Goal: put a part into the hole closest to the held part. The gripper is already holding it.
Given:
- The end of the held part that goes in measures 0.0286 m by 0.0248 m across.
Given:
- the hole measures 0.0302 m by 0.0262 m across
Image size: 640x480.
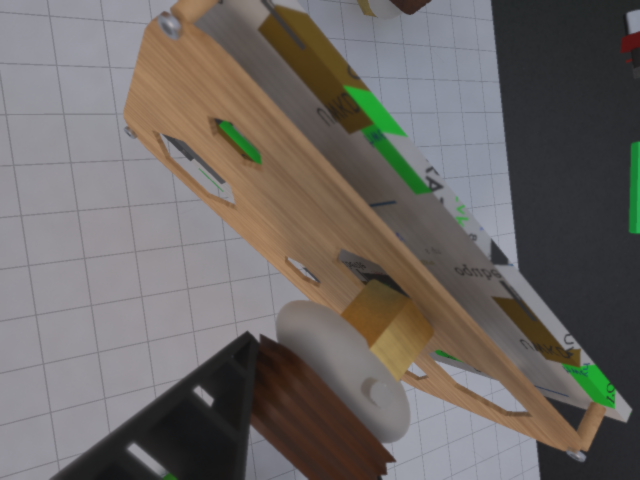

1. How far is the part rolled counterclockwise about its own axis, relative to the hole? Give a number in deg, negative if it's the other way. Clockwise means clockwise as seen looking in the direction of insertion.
-2
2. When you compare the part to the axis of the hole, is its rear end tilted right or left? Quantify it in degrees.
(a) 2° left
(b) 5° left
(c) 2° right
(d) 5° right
b
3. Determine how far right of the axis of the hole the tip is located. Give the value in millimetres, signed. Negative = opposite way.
12.3
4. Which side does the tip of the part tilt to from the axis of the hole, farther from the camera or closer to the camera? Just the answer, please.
farther
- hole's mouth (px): (370, 280)
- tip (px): (397, 309)
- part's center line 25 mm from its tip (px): (348, 369)
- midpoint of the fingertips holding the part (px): (308, 404)
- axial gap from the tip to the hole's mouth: 1.5 mm
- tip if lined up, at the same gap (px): (367, 283)
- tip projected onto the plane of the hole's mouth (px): (400, 305)
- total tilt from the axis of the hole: 6°
